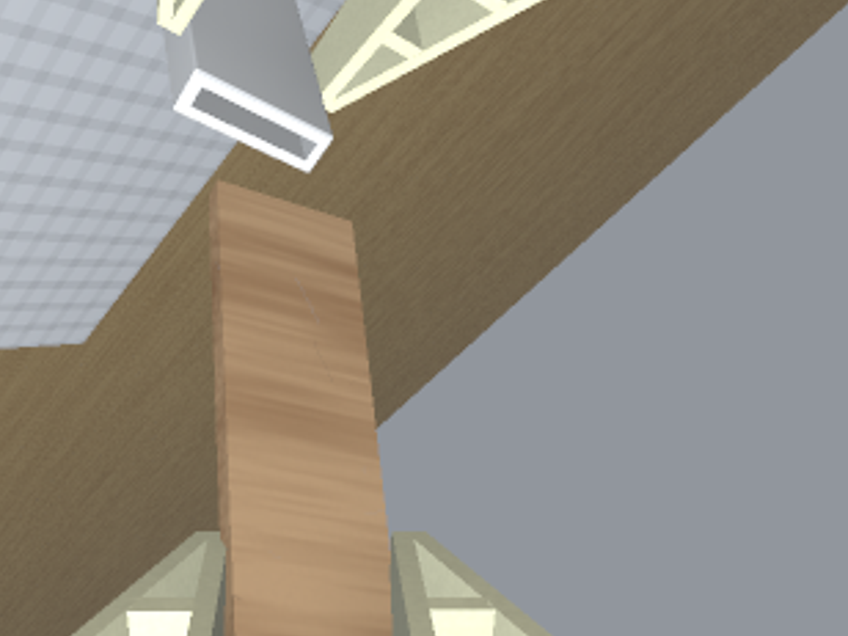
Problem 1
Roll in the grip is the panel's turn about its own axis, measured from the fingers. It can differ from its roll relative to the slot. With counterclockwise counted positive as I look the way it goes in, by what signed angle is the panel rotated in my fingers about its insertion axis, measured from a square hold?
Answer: -26.5°
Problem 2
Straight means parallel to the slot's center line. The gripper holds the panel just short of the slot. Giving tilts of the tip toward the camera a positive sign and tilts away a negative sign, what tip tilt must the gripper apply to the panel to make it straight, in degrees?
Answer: -6.8°
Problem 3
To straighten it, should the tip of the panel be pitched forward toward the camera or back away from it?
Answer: The tip should be pitched back away from the camera.
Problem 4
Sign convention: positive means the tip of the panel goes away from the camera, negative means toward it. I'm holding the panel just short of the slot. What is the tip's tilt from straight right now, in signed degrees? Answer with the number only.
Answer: -6.8
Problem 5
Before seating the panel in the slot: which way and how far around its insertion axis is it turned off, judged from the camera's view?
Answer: counterclockwise 7.6°
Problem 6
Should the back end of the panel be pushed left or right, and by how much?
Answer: Right, 5.8°
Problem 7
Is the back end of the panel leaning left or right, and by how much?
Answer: Left, 5.8°
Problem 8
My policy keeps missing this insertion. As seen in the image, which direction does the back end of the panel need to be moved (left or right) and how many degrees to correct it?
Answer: Right, 5.8 degrees
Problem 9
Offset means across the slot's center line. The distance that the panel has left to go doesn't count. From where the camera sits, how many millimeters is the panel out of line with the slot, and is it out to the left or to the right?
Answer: 1 mm, to the right
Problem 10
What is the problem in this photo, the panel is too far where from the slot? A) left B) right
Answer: B
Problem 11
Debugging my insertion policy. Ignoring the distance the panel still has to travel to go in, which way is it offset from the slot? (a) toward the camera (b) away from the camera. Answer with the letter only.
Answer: a
